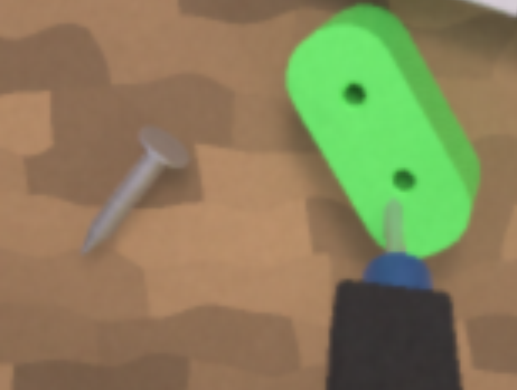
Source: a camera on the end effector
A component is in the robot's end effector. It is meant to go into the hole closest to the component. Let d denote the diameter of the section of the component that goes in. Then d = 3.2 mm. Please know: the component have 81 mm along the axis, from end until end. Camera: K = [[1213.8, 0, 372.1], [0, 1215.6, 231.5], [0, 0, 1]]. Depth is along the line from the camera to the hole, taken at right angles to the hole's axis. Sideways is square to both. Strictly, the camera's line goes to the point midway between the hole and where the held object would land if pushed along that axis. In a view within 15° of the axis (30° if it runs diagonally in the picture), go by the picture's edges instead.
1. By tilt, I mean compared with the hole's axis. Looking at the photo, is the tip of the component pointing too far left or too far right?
It's pointing too far left.
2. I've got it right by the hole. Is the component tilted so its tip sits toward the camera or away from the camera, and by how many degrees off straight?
Tip toward the camera, 2°
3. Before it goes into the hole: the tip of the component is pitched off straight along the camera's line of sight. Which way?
Toward the lens
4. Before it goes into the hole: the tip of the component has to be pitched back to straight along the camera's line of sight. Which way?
Away from the lens
